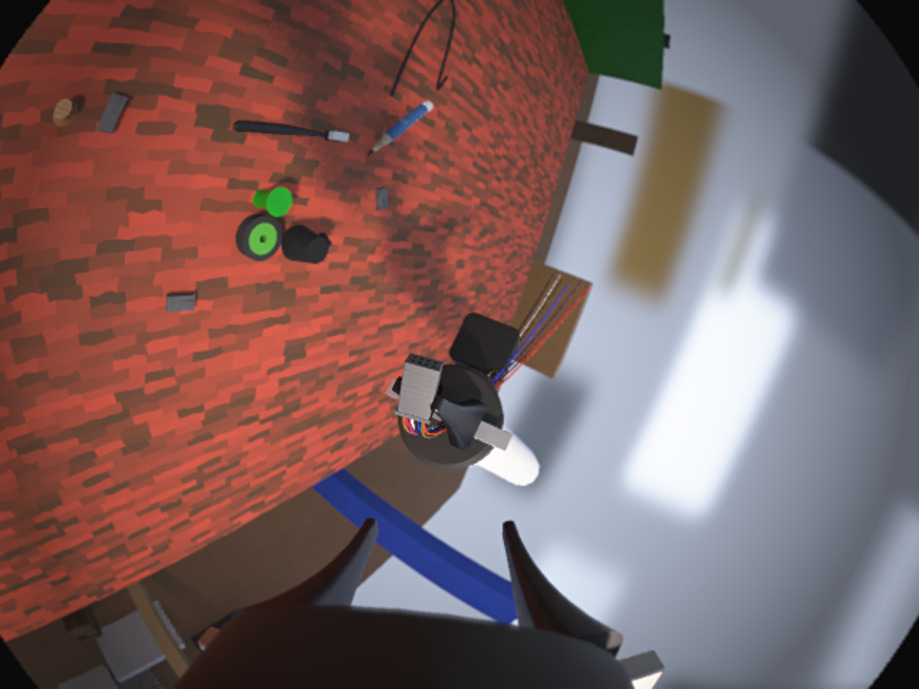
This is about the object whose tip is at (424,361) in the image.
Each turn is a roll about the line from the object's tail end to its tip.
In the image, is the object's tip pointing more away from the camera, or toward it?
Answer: Toward
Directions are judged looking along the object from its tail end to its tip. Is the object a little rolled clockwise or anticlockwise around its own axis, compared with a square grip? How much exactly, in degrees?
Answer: Clockwise, 16.2 degrees
